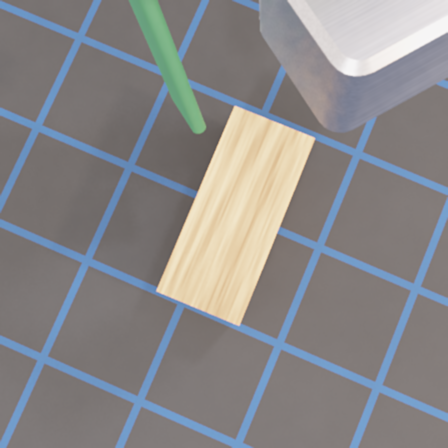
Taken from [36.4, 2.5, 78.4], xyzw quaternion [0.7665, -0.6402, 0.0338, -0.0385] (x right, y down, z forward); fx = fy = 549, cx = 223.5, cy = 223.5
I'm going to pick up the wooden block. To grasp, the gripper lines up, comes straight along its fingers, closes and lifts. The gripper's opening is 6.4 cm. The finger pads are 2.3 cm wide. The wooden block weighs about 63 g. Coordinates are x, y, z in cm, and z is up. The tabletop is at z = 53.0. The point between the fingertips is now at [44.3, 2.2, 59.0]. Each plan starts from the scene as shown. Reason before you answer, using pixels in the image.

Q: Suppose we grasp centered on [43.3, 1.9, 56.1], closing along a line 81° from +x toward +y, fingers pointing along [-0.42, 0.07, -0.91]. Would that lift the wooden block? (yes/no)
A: Open fingertips: [194, 95] and [340, 145]
Their height above the table: 3.1 cm
Way in: clear.
The fingers overlap it by 0.5 cm from their tips.
Width at the pads: 3.4 cm
Once gripped, the pads press on it head-on.
Weight: about 63 g
Center of mass: [235, 218]
The pads can hold that.
Answer: yes

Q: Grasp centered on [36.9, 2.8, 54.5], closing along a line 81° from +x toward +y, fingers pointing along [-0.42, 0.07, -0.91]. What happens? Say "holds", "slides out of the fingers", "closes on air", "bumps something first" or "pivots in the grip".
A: Open fingertips: [148, 243] and [287, 292]
Their height above the table: 1.5 cm
Way in: clear.
The fingers overlap it by 3.0 cm from their tips.
Width at the pads: 3.5 cm
Once gripped, the pads press on it head-on.
Weight: about 63 g
Center of mass: [235, 218]
The pads can hold that.
Answer: holds

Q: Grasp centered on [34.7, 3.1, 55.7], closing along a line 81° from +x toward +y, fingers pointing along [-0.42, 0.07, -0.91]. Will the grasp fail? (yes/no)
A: Open fingertips: [128, 292] and [276, 344]
Their height above the table: 2.7 cm
Way in: clear.
The fingers overlap it by 1.7 cm from their tips.
Width at the pads: 3.4 cm
Once gripped, the pads press on it head-on.
Weight: about 63 g
Center of mass: [235, 218]
The pads can hold that.
Answer: no

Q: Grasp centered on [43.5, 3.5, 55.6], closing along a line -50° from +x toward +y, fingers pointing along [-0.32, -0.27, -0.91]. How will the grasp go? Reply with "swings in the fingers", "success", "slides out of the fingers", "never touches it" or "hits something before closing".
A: Open fingertips: [163, 148] and [294, 76]
Their height above the table: 2.6 cm
Way in: clear.
The fingers overlap it by 0.9 cm from their tips.
They meet a corner or a slope.
That's too steep for friction to hold.
Answer: slides out of the fingers
